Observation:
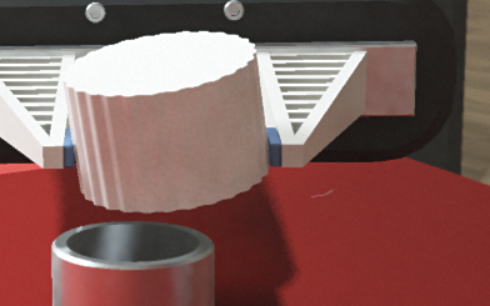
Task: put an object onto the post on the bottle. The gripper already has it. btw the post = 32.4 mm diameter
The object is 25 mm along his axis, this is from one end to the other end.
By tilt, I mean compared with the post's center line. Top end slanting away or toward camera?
toward
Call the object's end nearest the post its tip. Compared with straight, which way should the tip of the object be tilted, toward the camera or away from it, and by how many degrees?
Toward the camera, 6.9°
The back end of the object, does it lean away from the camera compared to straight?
No
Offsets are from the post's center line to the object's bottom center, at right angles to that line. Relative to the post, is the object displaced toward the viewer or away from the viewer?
Away from the viewer
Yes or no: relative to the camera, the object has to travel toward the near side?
Yes
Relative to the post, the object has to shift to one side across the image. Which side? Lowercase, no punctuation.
left
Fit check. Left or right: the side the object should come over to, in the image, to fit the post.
Left
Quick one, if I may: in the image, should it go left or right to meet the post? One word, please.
left
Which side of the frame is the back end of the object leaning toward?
Left
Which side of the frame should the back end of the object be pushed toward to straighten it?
Right
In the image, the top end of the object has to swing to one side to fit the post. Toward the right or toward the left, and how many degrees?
Toward the right, 7.8°
